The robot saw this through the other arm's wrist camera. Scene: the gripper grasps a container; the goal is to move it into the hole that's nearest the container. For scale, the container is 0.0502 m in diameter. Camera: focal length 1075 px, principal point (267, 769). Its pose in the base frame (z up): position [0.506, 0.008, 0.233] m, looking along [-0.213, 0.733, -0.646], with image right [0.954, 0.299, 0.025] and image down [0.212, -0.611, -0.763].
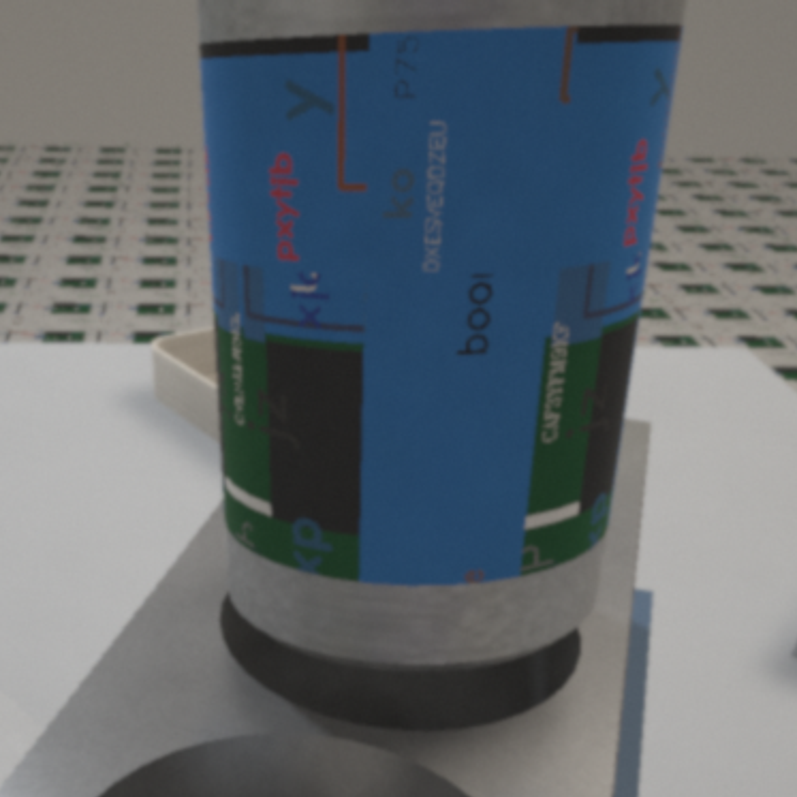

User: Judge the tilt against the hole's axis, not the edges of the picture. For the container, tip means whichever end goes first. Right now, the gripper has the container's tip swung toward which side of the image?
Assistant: Right
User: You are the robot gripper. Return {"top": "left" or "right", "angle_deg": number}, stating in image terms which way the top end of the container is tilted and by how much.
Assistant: {"top": "left", "angle_deg": 4}
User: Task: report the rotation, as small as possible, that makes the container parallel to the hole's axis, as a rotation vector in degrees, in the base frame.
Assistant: [6, 5, 0]
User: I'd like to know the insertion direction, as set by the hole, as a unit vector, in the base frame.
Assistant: [0.00, 0.00, -1.00]
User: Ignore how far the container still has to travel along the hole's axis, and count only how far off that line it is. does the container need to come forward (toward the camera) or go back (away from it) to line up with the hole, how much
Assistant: back, 1.1 mm
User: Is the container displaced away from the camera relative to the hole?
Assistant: No
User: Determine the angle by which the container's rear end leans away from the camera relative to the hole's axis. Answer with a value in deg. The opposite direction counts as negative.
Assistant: 7
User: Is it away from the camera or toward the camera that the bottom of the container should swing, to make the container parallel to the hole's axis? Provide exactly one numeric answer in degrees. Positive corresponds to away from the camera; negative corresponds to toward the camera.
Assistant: 7
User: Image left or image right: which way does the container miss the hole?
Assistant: Image right
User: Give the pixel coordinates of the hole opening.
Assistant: (398, 620)
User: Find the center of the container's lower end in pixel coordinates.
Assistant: (408, 593)
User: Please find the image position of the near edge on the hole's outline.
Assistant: (384, 728)
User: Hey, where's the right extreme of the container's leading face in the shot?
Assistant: (579, 599)
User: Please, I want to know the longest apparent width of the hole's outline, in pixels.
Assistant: 361 px
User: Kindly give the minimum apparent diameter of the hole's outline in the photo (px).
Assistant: 194 px
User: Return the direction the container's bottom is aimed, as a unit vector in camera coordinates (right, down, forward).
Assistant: [0.03, 0.84, 0.55]
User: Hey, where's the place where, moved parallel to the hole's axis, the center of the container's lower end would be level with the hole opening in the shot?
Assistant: (404, 625)
